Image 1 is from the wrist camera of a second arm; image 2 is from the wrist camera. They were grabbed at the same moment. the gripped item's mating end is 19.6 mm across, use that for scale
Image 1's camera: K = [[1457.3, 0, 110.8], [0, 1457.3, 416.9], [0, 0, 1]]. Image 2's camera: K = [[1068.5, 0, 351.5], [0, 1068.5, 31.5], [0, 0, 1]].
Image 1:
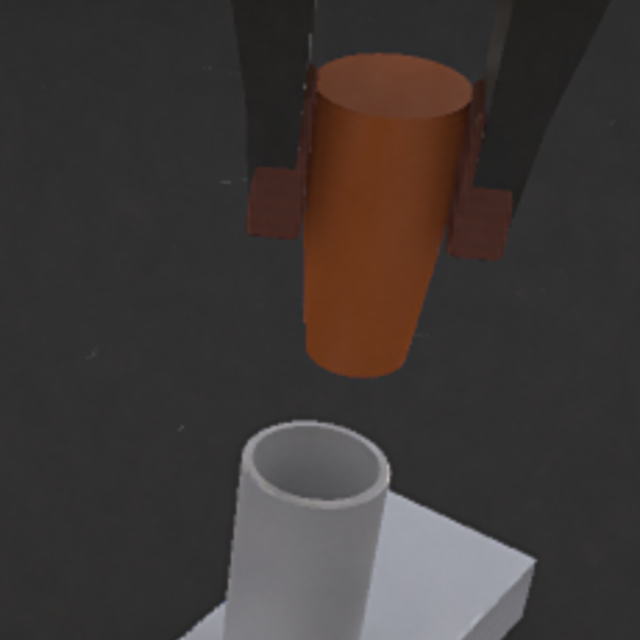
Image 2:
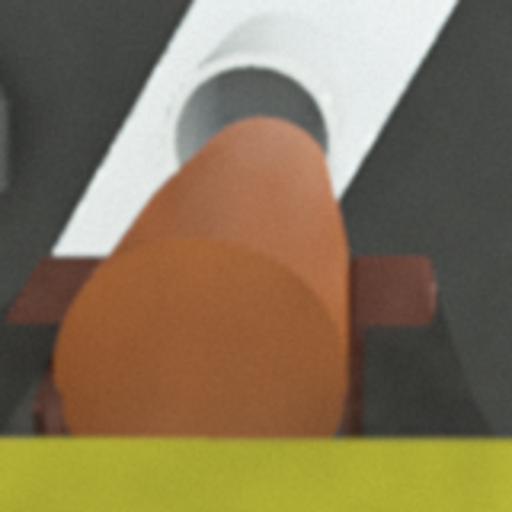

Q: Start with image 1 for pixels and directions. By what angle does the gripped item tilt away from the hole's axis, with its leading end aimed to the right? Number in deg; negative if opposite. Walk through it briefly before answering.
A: Leading end at [355, 349]
30 mm back along its center line: [381, 167]
If it were straight, that would be at [384, 163]
The difference has a component of 2.4 px to the left
At about 7.37 px/mm, that's 2.4 / 7.37 = 0.3 mm
Its back end leans asin(0.3 / 30) = 1° that way, so its leading end points to the right
=> 1

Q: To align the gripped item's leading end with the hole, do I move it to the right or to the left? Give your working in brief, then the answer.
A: Leading end at [355, 349], hole at [316, 461]
Gap along the axis ≈ 21.0 mm
Pushed straight in, it lands at [338, 462]
Its miss has a component of 22.0 px to the right
Scale that way ≈ 6.42 px/mm
Offset = 22.0 / 6.42 = 3.4 mm
=> Left

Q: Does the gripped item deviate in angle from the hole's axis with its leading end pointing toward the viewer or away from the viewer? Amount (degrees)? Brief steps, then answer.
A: If it were straight, the gripped item would be seen about 60° from end-on
It's seen about 57° from end-on
Its back end leans 60 - 57 = 3° toward the viewer, so its leading end points away from the viewer
=> 3° away
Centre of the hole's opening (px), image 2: [251, 141]
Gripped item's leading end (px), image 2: [263, 183]
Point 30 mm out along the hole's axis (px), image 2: [220, 211]
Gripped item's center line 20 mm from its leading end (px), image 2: [240, 254]
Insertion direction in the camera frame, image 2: [0.01, -0.13, 0.99]
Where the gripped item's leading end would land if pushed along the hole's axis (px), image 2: [278, 138]
